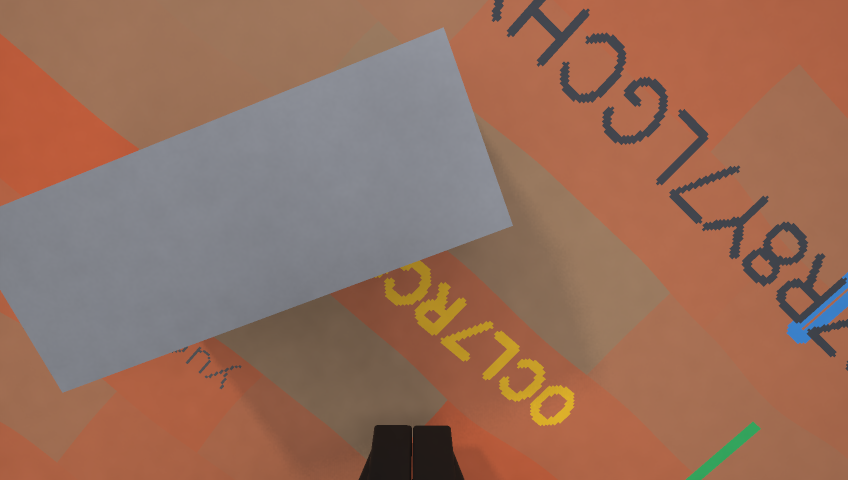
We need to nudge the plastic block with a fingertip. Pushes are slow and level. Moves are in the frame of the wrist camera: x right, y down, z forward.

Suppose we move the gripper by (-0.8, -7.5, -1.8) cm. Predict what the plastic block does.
It slides, and turns counterclockwise by about 35° (seen from above).
